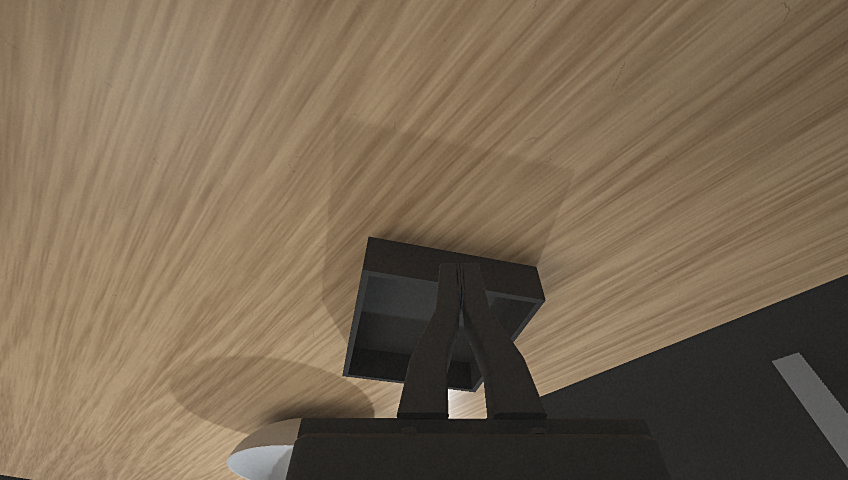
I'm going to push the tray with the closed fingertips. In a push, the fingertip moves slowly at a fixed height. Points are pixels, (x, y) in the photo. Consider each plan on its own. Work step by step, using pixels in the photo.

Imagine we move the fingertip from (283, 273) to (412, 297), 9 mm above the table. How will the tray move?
Center of mass: (430, 320)
Looking along the push, its line passes 23 mm left of the center of mass.
Pushing on the left turns it clockwise.
Answer: It slides, and turns clockwise by about 15° (seen from above).

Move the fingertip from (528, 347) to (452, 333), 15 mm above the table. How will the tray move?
Center of mass: (430, 320)
The line of the push goes through the center of mass.
That leaves almost no lever to turn it.
Answer: It slides along with almost no turn.

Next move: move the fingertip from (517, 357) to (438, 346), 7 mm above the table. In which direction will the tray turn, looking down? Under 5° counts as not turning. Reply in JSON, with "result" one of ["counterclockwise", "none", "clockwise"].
Center of mass: (430, 320)
Looking along the push, its line passes 35 mm left of the center of mass.
Pushing on the left turns it clockwise.
Answer: {"result": "clockwise"}

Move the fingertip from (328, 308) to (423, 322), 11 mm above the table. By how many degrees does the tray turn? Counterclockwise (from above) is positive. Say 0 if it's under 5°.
Center of mass: (430, 320)
The line of the push goes through the center of mass.
That leaves almost no lever to turn it.
Answer: 0

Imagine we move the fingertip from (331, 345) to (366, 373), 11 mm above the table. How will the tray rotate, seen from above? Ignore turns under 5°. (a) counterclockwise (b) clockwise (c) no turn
Center of mass: (430, 320)
Looking along the push, its line passes 81 mm right of the center of mass.
Pushing on the right turns it counterclockwise.
Answer: a
